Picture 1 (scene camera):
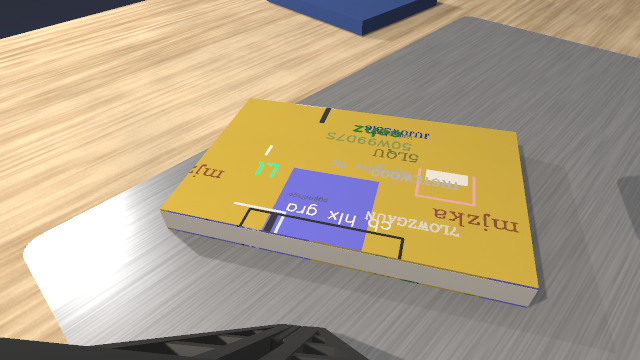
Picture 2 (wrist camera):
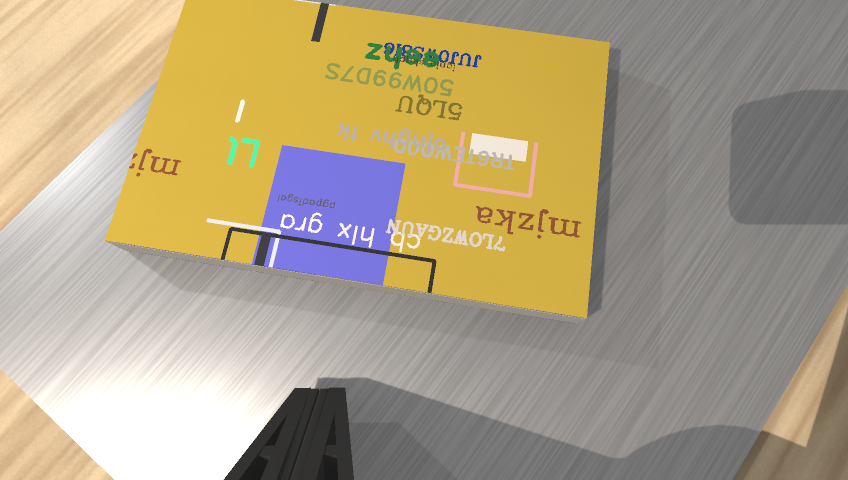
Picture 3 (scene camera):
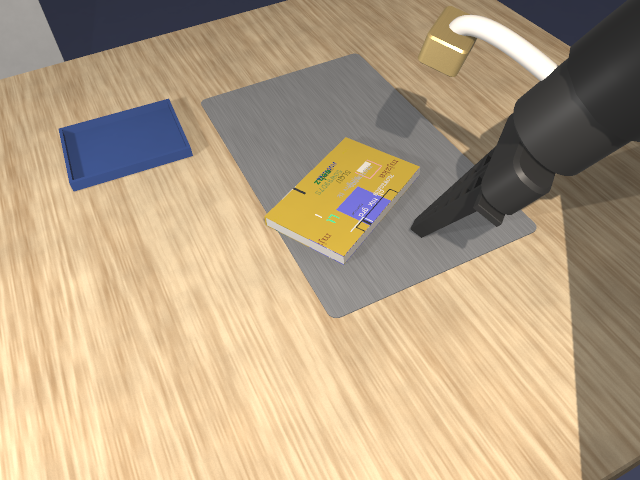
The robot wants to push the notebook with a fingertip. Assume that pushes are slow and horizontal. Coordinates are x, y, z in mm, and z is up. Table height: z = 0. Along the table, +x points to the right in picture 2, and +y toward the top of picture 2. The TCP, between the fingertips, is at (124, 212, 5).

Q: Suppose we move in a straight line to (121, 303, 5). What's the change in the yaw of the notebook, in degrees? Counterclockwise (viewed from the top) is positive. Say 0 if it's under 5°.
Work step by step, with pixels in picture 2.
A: The push goes from (321, 409) to (326, 113).
In picture 2, it goes mostly up.
The center of mass is at (372, 144).
The push's line passes left of the center of mass.
Pushing up, left of the center of mass, turns it clockwise.
Answer: -17

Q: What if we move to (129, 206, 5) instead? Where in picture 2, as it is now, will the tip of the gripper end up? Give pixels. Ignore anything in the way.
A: (336, 430)
